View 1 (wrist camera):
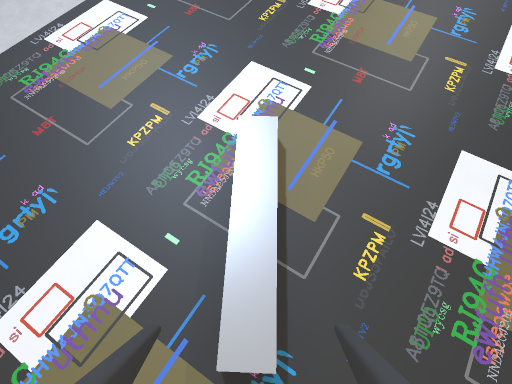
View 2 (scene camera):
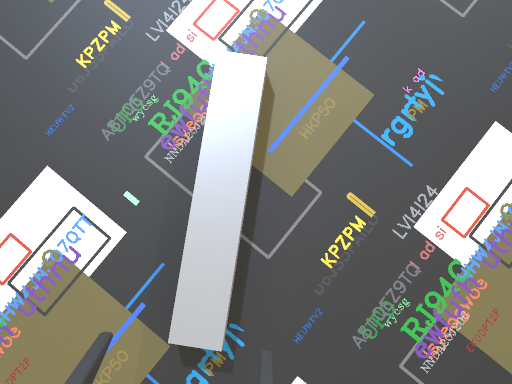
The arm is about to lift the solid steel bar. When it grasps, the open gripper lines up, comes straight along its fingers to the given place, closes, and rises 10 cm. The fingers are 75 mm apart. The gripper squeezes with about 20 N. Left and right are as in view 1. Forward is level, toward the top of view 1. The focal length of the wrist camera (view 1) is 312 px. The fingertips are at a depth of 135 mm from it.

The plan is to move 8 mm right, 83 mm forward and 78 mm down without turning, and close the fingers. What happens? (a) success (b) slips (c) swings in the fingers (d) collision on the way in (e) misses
a

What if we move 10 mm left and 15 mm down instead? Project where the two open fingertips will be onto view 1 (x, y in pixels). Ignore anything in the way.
[149, 332] and [307, 331]
